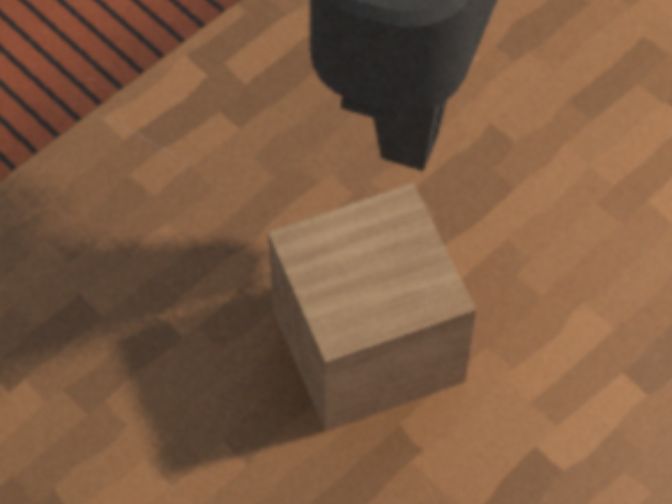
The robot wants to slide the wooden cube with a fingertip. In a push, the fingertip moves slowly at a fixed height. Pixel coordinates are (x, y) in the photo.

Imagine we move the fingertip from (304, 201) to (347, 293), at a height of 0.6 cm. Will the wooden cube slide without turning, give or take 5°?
Yes.
